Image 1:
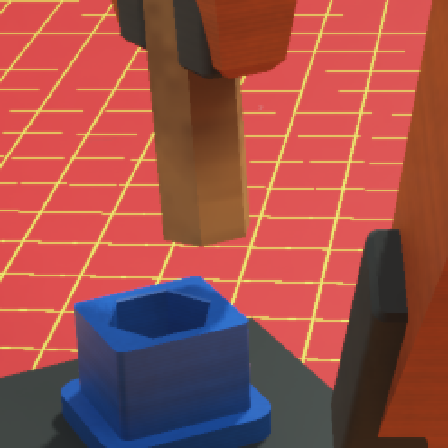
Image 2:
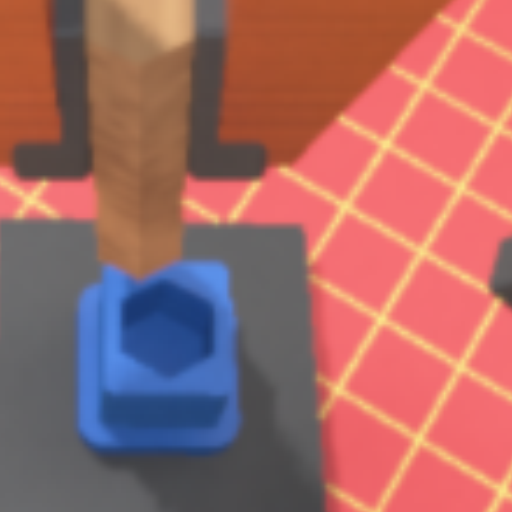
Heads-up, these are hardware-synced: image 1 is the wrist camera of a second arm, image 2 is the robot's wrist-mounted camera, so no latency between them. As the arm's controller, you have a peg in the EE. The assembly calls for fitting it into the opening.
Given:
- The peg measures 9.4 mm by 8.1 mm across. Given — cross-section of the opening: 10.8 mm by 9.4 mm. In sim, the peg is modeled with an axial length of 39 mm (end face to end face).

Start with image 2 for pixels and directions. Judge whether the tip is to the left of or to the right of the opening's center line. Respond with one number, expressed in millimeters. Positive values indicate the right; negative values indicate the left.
-4.7
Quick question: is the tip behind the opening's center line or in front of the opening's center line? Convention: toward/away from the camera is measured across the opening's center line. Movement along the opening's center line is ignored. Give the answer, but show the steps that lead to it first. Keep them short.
Image 2: tip at x=139, y=237, opening at x=167, y=326
Image 1: tip at x=207, y=230, opening at x=159, y=312
Let g be the gap along the axis, d the offset away from image 2's camera, and s the offset to the right in image 2
s ≈ -4.7 mm
In image 2 it looks 7.7 mm out along the axis: 0.4 g + 0.91 d + 0.03 s = 7.7
In image 1 it looks 7.9 mm out along the axis: 0.9 g + 0.07 d - 0.43 s = 7.9
Solving: g = 6.1 mm, d = 5.9 mm
Final answer: Behind
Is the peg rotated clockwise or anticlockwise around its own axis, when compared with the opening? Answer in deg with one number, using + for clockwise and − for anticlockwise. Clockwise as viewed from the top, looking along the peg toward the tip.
1
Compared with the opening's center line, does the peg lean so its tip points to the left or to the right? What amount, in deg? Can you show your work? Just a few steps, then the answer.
Tip at x=139, y=237
30 mm back along its center line: x=139, y=76
If it were straight, that would be at x=172, y=76
The difference has a component of 31.7 px to the left
At about 12.18 px/mm, that's 31.7 / 12.18 = 2.6 mm
Its top leans asin(2.6 / 30) = 5° that way, so its tip points to the right
Final answer: 5 degrees right
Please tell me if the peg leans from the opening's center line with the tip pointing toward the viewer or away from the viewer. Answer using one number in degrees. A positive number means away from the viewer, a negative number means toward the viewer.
1
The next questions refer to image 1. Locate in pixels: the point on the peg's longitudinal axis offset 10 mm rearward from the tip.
x=199, y=133
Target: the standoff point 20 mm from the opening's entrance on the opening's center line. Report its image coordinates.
x=149, y=119
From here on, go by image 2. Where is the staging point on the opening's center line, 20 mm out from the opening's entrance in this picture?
x=190, y=238
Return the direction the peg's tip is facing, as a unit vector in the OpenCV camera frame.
[0.00, 0.49, 0.87]
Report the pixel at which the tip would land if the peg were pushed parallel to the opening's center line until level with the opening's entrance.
x=134, y=263
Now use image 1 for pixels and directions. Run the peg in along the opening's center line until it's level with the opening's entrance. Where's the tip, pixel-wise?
x=209, y=286
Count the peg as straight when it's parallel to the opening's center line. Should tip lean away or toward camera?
away
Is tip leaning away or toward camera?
toward
